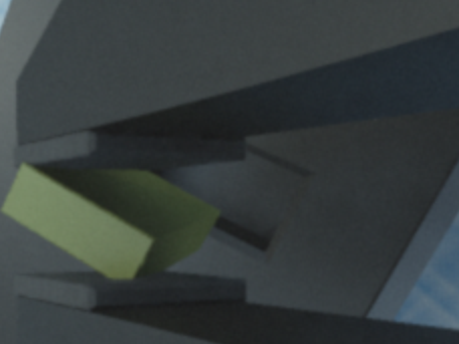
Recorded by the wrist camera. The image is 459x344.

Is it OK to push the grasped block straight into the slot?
Not yet. Turn the grasped block 3 deg anticlockwise, as seen from its back end. Then push it straight in.
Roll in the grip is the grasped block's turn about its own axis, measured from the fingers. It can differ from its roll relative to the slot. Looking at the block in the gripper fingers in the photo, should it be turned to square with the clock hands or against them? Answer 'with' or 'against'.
against
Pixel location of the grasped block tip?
(157, 200)
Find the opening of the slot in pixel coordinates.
(213, 183)
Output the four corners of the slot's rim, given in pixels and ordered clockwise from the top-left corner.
(165, 115), (303, 177), (263, 254), (133, 188)
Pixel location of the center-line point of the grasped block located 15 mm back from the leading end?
(117, 212)
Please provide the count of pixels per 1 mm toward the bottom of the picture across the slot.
6.7
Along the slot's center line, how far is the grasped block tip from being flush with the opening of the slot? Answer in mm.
Unclear from nearly end-on: roughly 10 to 23 mm. A side view would help.
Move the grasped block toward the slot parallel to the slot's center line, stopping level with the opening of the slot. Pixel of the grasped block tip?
(202, 187)
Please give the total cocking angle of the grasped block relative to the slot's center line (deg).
2
